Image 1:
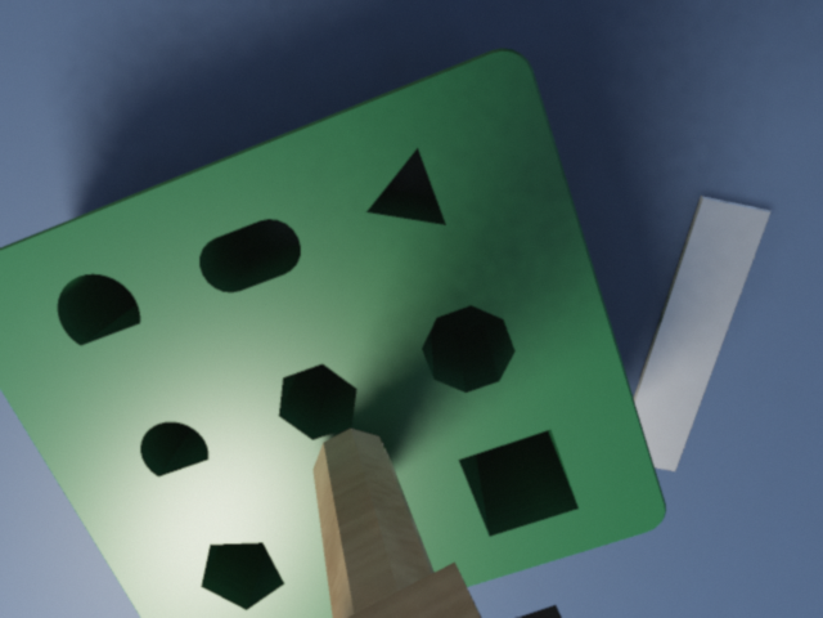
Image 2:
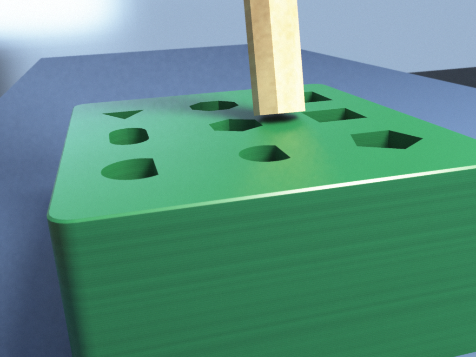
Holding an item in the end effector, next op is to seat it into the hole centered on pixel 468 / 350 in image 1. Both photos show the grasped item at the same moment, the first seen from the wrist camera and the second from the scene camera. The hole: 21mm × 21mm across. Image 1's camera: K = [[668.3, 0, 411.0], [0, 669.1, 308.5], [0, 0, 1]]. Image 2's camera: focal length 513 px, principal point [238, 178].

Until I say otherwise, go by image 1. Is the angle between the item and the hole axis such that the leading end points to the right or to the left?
Left

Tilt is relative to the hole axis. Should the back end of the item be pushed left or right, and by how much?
Left, 12°

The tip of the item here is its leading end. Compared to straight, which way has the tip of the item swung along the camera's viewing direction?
Away from the camera

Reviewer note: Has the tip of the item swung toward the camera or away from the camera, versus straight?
The tip has swung 5° away from the camera.

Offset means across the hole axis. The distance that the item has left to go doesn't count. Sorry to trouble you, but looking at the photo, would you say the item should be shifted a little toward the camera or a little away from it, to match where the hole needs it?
toward

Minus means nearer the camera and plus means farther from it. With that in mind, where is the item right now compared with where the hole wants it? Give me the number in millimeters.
+31 mm

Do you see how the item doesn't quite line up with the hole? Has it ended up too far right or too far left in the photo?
It's ended up too far left.

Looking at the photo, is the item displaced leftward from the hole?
Yes

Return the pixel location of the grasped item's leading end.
[352, 465]

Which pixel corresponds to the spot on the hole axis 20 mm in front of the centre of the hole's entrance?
[475, 384]

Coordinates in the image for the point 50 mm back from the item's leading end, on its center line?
[384, 588]

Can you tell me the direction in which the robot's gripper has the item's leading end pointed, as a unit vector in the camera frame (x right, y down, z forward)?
[-0.20, -0.23, 0.95]

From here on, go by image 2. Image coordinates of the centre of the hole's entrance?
[213, 105]

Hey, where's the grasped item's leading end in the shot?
[279, 113]

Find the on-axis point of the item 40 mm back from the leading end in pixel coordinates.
[270, 7]

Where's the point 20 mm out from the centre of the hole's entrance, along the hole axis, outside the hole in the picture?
[211, 60]

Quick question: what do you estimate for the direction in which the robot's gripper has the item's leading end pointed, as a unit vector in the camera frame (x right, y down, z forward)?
[0.09, 0.99, 0.12]

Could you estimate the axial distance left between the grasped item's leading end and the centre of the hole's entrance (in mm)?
2 mm

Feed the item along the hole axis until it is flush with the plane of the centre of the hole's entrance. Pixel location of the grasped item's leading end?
[279, 119]

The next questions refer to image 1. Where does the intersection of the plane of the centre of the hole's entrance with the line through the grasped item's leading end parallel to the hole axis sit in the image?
[353, 460]
